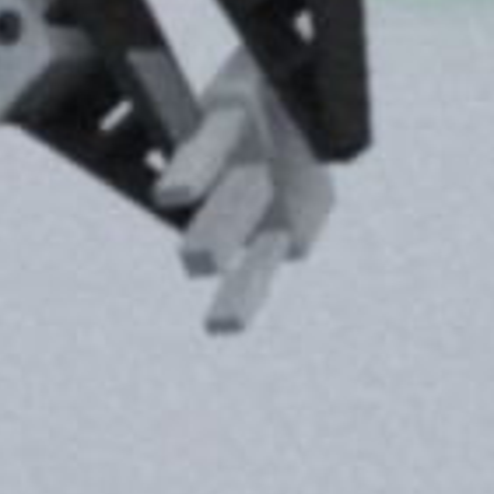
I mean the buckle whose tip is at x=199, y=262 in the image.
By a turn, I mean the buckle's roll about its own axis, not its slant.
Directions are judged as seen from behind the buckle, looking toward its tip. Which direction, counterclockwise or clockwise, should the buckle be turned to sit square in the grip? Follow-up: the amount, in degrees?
29° clockwise

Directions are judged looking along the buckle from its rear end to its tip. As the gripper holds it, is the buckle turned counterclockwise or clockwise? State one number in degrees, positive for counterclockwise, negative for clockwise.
29

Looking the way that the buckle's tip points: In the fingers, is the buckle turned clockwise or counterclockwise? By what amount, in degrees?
29° counterclockwise
